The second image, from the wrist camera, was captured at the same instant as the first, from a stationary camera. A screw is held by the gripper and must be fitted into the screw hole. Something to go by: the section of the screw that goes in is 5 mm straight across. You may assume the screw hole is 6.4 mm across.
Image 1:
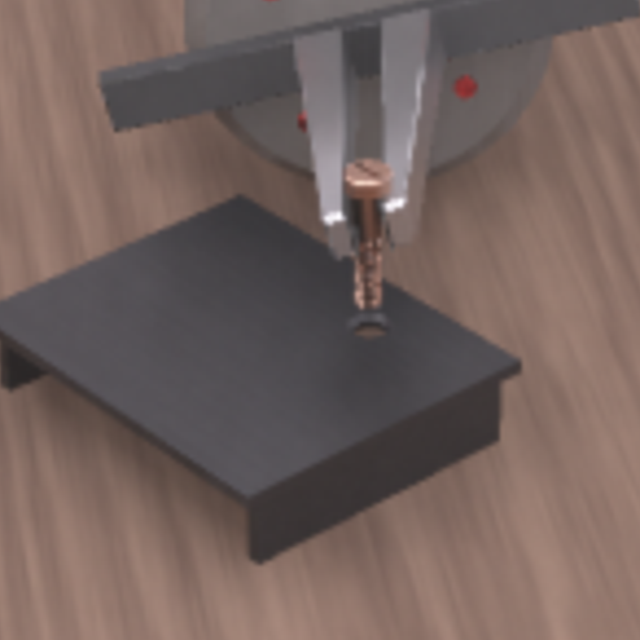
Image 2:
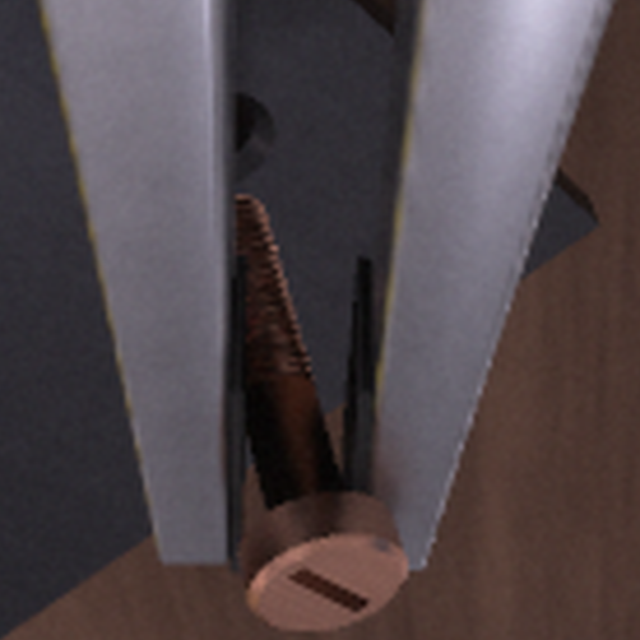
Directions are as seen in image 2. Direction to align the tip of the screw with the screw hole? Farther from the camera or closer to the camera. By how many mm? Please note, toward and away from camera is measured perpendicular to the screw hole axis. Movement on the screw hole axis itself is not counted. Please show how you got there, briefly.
Image 2: tip at (228,219), screw hole at (210,142)
Image 1: tip at (369,302), screw hole at (370,324)
Let g be the gap along the axis, d the offset away from image 2's camera, and s the offset to the right in image 2
s ≈ -0.2 mm
In image 2 it looks 4.9 mm out along the axis: 0.71 g + 0.71 d = 4.9
In image 1 it looks 4.4 mm out along the axis: 0.84 g - 0.53 d + 0.1 s = 4.4
Solving: g = 5.9 mm, d = 1.0 mm
So: 1.0 mm closer

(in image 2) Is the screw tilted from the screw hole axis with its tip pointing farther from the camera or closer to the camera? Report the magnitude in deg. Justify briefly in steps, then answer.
Tip at (228,219)
20 mm back along its center line: (295,463)
If it were straight, that would be at (295,463)
The difference has a component of 0.0 px farther from the camera
At about 9.82 px/mm, that's 0.0 / 9.82 = 0.0 mm
Its back end leans asin(0.0 / 20) = 0° that way
So: 0 degrees
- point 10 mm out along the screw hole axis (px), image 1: (369,281)
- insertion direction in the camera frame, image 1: [0.02, 0.84, 0.54]
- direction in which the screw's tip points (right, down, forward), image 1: [0.02, 0.84, 0.54]
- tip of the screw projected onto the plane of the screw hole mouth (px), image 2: (210,154)
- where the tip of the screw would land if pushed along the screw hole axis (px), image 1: (370,327)

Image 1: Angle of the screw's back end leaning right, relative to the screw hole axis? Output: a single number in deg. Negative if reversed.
0
